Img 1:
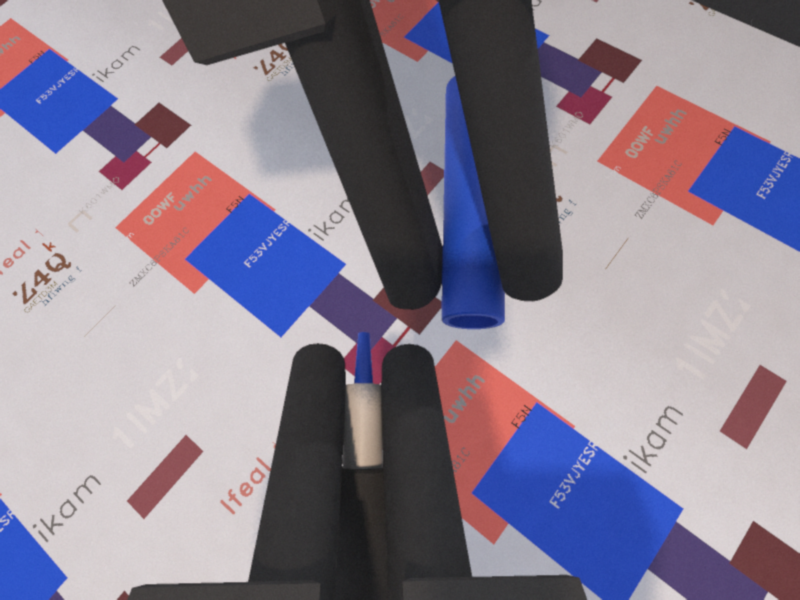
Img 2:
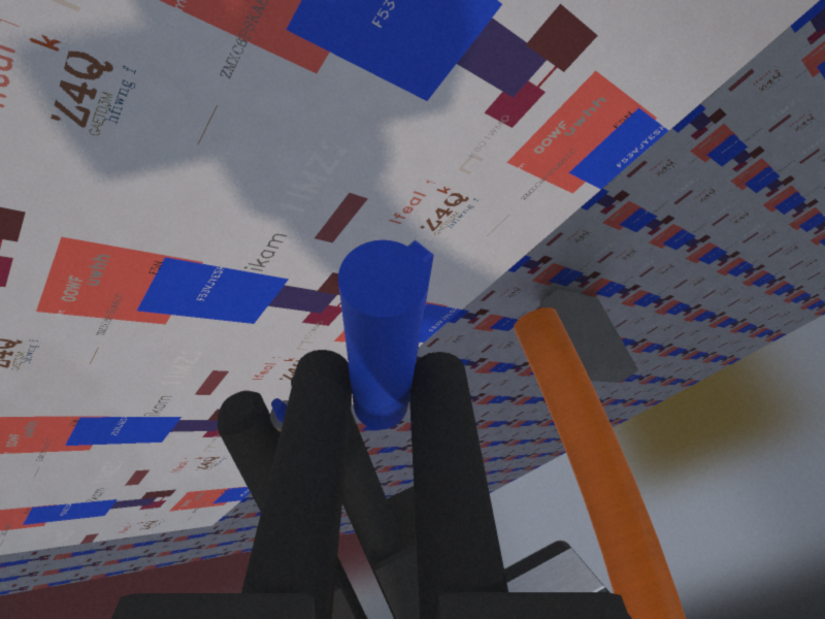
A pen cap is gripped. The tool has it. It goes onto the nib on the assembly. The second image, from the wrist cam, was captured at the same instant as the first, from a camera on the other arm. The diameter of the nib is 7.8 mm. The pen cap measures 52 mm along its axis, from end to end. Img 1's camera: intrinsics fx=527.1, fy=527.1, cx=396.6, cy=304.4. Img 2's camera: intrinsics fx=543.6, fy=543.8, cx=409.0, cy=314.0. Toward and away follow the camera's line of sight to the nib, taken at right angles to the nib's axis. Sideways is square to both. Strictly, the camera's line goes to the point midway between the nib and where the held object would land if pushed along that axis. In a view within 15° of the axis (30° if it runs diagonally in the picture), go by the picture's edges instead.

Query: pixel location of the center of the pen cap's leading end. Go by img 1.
(472, 322)
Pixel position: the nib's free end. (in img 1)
(364, 333)
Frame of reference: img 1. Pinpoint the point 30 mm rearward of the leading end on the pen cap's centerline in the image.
(473, 179)
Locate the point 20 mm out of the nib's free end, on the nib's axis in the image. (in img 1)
(364, 239)
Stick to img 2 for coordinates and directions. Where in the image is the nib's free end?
(276, 403)
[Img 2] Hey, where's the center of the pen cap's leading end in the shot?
(380, 403)
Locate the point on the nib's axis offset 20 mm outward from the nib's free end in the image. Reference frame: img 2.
(255, 376)
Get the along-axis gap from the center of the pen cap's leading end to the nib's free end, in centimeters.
0.1 cm
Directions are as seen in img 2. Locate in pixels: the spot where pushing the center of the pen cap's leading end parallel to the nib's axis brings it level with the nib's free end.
(380, 403)
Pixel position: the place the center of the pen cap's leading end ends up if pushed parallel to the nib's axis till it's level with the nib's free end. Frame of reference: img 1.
(473, 324)
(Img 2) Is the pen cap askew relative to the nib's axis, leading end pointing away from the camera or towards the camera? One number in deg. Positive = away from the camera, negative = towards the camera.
-3
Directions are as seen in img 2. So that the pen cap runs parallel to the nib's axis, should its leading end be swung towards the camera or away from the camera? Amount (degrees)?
Away, 3°
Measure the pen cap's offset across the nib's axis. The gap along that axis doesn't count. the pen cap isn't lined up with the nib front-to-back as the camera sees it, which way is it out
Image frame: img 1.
forward, toward the camera
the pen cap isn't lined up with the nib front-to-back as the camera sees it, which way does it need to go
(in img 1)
back, away from the camera
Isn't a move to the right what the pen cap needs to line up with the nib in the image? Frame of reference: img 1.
No
